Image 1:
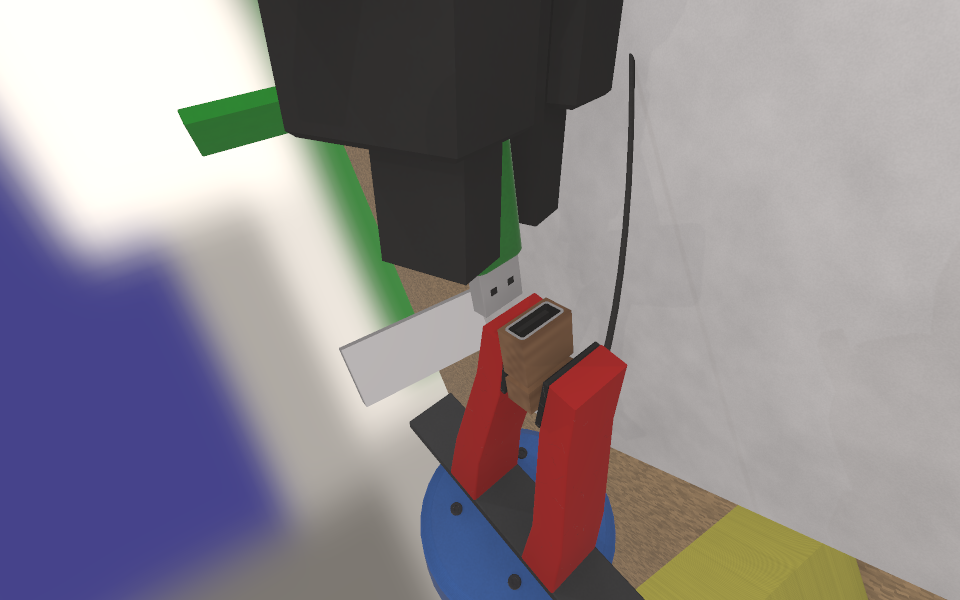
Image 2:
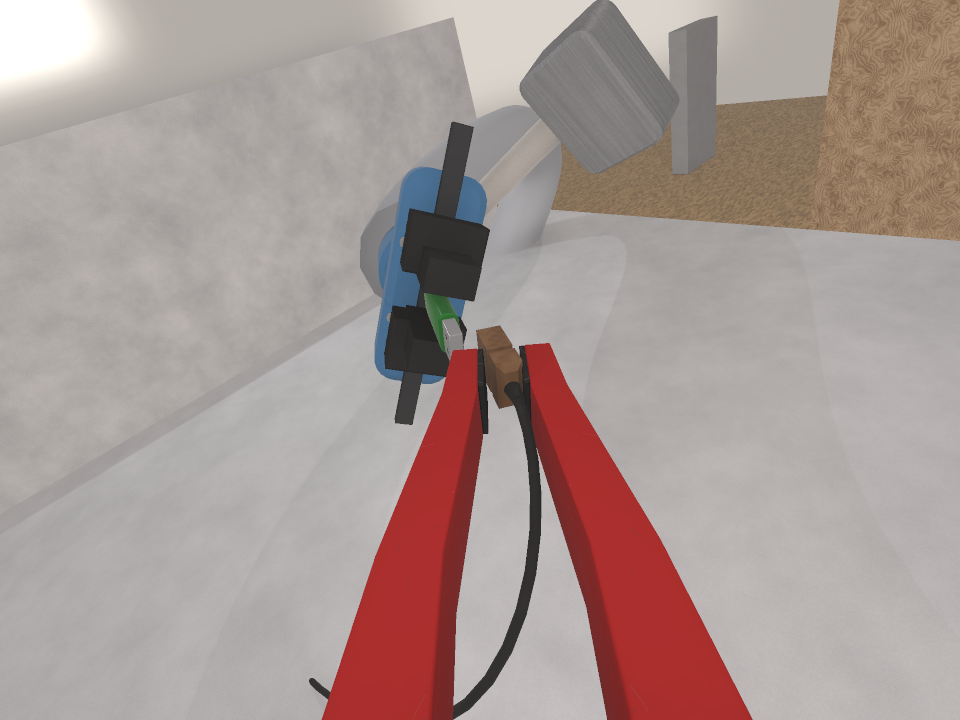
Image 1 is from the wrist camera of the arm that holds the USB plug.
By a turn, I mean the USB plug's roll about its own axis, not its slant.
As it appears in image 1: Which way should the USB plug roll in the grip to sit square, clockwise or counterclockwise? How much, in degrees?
counterclockwise, 19°
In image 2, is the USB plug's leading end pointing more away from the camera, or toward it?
toward
